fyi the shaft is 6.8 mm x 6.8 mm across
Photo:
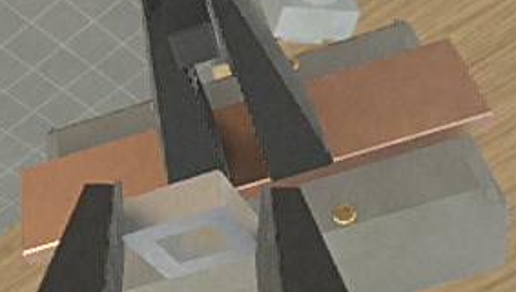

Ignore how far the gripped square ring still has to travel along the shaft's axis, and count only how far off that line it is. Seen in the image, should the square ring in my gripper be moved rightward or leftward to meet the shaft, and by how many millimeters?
Rightward, 4.8 mm
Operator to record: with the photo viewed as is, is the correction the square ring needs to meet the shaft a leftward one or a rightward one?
Rightward
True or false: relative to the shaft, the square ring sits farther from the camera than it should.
True
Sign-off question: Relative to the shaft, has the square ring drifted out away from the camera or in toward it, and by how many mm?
Out away from the camera, 5.4 mm
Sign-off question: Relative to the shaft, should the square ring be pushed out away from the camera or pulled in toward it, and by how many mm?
In toward the camera, 5.4 mm
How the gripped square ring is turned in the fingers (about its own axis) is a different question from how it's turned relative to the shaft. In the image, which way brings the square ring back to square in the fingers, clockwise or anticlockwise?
clockwise
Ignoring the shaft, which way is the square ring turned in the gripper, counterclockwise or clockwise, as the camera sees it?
It's turned counterclockwise in the gripper.
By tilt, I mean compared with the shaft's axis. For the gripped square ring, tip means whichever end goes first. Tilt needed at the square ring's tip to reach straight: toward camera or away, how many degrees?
Away, 15°
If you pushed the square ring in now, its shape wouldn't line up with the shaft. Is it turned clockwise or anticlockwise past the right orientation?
It's turned anticlockwise past it.
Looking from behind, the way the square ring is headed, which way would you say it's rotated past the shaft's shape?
Counterclockwise.
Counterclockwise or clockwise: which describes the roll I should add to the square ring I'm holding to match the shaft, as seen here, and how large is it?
Clockwise, 9°.
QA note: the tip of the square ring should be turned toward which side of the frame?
Left
